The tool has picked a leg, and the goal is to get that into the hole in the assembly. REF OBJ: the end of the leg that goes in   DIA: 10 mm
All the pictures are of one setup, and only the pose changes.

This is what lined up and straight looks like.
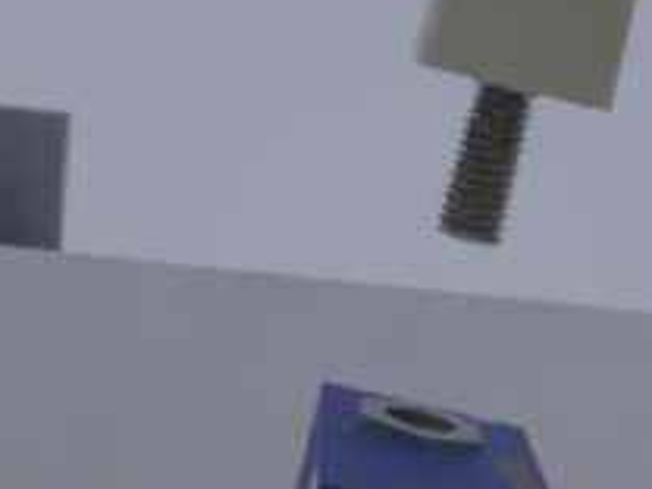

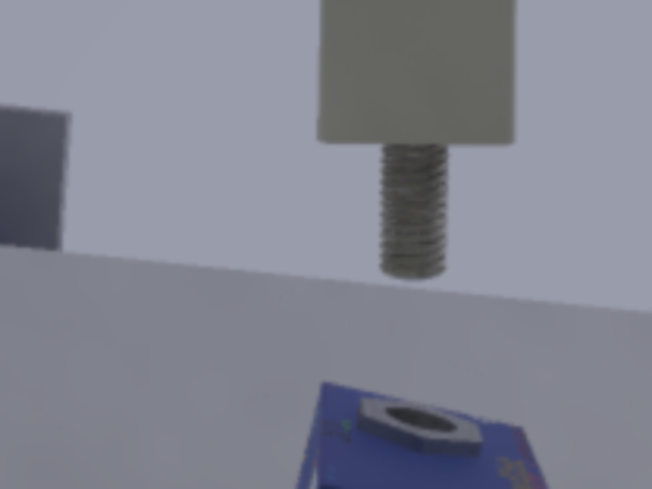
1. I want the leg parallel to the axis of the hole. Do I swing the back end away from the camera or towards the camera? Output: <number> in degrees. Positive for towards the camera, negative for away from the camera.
-12
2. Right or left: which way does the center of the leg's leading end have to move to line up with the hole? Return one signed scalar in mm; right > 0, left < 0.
6.5
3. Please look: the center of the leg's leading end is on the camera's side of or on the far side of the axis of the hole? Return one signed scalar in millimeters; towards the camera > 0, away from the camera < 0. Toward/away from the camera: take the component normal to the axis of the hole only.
-1.4
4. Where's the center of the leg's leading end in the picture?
(413, 269)
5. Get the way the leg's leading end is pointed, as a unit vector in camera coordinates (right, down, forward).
[-0.01, 0.93, 0.36]

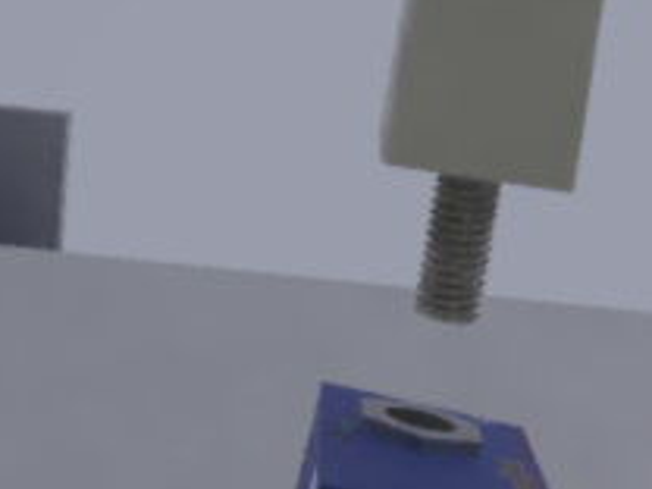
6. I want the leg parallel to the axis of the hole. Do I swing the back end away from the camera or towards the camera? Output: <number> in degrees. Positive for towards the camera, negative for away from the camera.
-5
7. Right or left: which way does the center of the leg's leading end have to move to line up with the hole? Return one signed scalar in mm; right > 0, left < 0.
0.2
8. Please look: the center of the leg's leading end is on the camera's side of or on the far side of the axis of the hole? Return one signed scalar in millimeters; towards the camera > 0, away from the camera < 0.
-0.2
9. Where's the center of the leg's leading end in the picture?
(446, 314)
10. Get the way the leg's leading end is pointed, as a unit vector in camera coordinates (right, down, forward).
[-0.16, 0.96, 0.24]

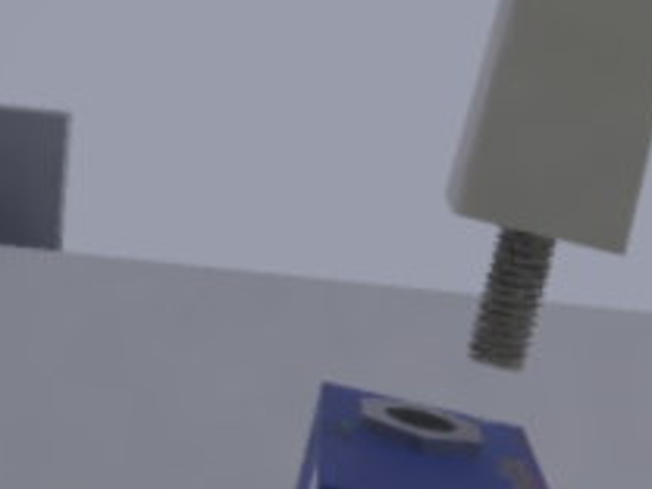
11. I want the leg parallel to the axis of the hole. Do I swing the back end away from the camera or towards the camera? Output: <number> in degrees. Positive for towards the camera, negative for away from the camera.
0
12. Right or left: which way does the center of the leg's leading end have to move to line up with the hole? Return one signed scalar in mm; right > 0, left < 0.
-8.7
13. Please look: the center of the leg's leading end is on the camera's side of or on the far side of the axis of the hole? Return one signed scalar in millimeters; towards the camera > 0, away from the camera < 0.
-20.9
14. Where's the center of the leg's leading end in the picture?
(494, 362)
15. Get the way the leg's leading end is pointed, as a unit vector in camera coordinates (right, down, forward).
[-0.24, 0.96, 0.16]

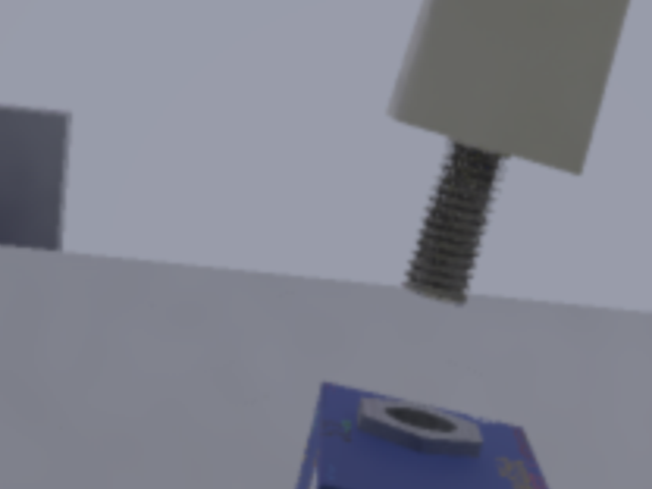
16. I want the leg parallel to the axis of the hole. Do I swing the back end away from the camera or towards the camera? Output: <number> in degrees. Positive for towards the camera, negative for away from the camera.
3
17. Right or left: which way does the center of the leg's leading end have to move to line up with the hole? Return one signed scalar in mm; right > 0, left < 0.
2.7
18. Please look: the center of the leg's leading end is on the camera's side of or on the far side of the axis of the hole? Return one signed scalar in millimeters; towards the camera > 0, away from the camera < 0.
2.8
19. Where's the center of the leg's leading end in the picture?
(433, 295)
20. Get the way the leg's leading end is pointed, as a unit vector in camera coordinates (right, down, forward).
[-0.29, 0.95, 0.12]

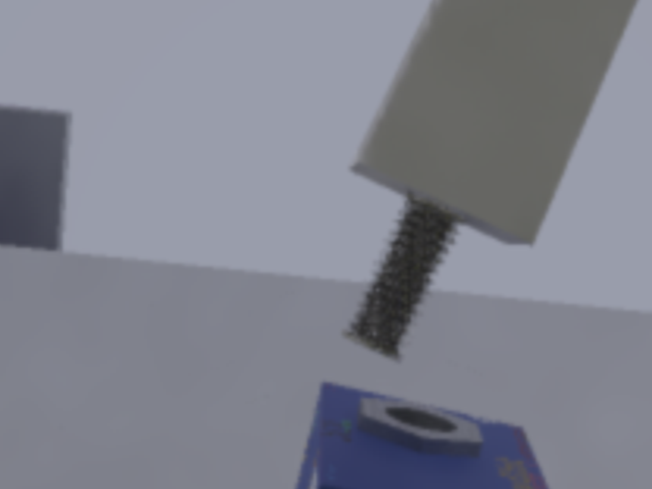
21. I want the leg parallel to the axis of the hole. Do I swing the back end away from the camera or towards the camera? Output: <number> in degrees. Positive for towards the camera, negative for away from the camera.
10
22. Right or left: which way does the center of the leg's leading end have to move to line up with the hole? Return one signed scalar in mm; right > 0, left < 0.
9.6
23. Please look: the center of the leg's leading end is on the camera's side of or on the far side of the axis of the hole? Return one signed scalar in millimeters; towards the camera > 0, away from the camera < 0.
3.5
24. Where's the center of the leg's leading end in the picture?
(370, 348)
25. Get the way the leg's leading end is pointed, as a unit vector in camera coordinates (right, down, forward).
[-0.42, 0.91, -0.01]

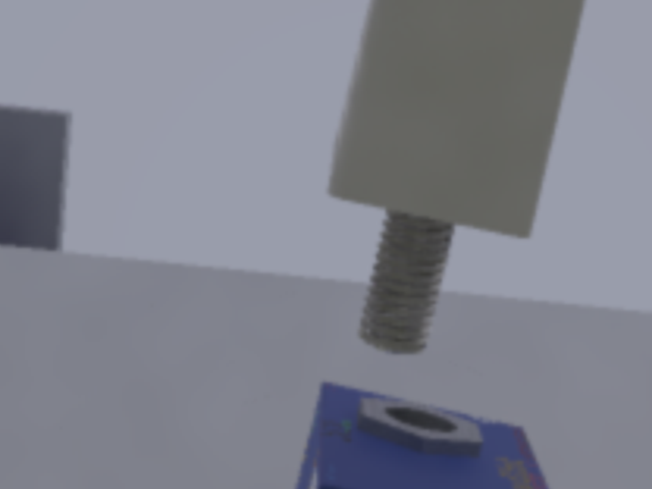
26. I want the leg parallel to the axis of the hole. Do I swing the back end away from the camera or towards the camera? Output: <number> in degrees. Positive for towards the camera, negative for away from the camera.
-11
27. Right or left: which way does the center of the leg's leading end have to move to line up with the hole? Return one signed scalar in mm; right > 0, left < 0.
6.8
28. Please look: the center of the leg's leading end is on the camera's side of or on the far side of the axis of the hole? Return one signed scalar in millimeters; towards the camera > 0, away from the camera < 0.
11.5
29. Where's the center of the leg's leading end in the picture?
(391, 340)
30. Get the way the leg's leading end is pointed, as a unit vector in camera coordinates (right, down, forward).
[-0.22, 0.91, 0.34]

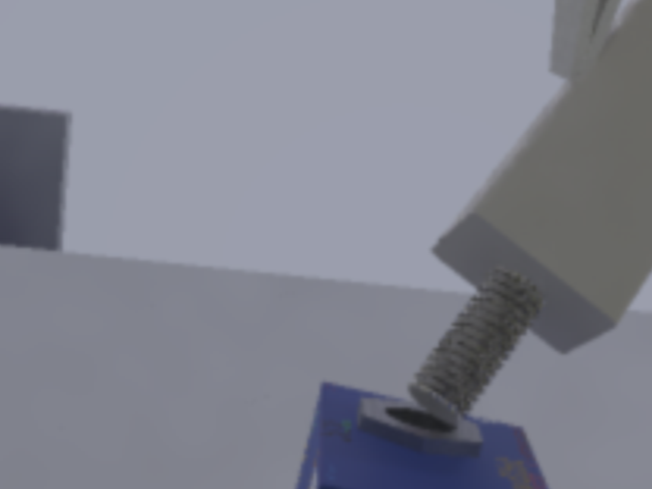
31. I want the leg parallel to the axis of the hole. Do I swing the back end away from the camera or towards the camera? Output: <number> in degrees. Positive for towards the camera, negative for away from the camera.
28
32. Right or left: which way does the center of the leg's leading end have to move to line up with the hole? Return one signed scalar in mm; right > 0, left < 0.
-1.3
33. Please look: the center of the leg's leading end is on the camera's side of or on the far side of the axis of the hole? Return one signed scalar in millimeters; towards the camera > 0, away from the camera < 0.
1.3
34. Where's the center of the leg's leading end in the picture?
(433, 405)
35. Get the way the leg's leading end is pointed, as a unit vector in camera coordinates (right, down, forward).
[-0.57, 0.76, -0.29]
